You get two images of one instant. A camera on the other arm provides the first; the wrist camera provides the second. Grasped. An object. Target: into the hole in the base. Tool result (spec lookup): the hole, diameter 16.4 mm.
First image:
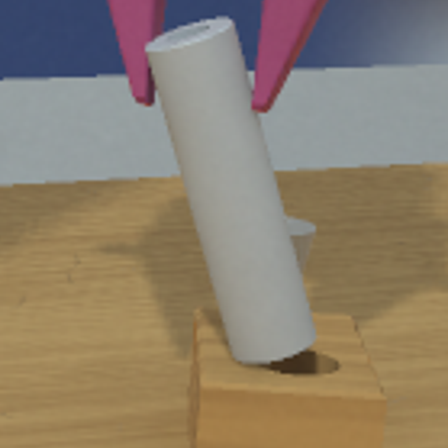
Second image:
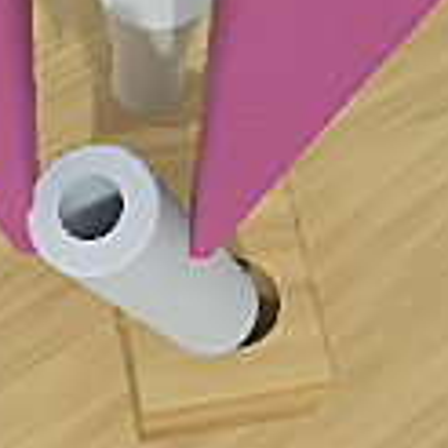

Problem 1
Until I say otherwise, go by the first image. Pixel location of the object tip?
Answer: [273, 344]
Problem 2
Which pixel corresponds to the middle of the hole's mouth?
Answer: [295, 361]
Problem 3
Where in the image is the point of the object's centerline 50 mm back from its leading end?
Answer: [207, 100]
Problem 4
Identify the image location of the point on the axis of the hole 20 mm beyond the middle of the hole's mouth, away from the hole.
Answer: [305, 262]
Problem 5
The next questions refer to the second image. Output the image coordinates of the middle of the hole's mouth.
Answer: [232, 302]
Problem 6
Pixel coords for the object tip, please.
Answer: [209, 306]
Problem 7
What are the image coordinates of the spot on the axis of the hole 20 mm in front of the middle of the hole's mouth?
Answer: [245, 259]
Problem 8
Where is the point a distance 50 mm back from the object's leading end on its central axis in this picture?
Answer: [122, 234]
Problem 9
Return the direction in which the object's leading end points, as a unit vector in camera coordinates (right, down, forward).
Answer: [0.27, 0.16, 0.95]
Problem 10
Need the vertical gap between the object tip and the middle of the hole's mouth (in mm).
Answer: 3.7 mm
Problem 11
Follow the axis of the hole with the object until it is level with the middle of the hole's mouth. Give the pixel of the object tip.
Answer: [207, 313]
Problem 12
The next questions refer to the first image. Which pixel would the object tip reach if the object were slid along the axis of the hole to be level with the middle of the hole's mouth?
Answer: [272, 362]
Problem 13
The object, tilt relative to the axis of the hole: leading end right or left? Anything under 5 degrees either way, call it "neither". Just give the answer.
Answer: right
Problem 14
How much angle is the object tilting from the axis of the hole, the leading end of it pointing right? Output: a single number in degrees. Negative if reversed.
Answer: 18
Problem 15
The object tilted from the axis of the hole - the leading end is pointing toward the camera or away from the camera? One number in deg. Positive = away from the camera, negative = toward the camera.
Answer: 7
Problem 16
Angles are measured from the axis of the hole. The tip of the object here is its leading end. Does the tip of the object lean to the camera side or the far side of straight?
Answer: It leans to the far side, by 7°.
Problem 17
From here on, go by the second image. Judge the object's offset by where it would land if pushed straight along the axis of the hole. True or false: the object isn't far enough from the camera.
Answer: True
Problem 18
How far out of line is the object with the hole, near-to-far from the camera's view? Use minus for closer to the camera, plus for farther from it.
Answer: -3.2 mm
